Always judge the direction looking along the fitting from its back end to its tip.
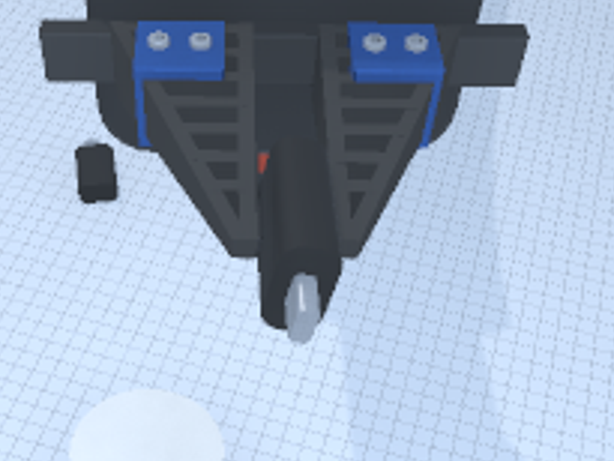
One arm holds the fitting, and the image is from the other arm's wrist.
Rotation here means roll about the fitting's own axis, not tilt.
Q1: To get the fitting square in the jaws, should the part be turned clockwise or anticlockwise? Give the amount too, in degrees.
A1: Clockwise, 12°
